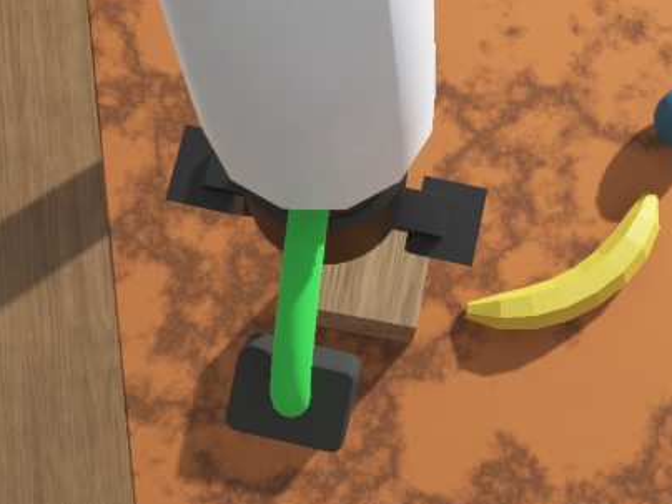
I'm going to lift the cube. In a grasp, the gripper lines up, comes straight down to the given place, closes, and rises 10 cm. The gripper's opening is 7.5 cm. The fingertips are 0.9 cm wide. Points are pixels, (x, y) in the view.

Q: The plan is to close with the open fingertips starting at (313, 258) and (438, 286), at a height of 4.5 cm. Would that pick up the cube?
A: Yes.
